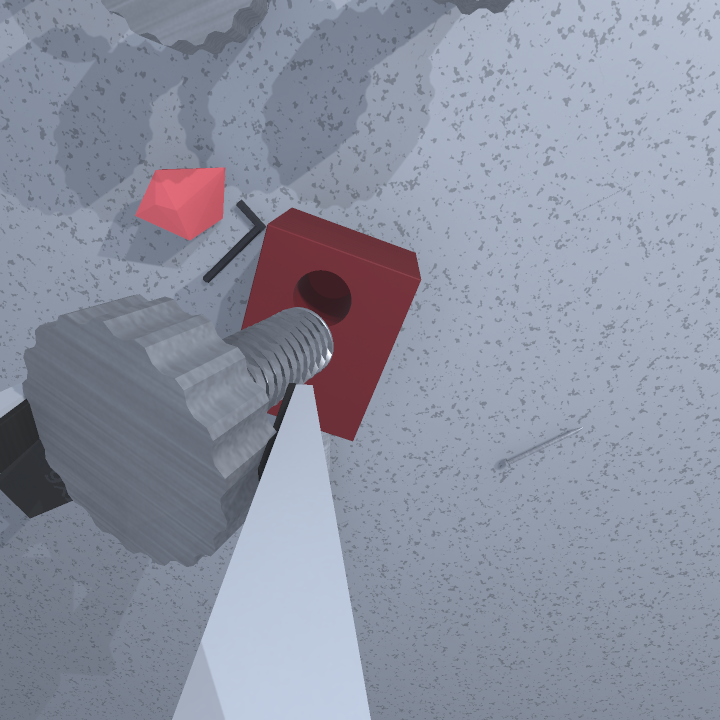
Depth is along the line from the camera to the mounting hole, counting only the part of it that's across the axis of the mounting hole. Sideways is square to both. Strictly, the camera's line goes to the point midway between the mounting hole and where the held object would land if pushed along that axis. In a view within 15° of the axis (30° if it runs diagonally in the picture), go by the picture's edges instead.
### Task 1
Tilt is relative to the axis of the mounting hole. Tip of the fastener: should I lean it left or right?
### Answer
Left.
